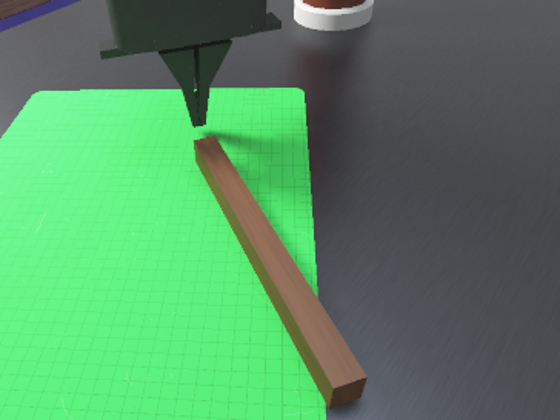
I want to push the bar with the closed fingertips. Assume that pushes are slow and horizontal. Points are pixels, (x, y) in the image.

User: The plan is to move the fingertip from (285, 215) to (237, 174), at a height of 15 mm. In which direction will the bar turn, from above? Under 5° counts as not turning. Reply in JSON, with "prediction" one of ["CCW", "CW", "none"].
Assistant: {"prediction": "none"}
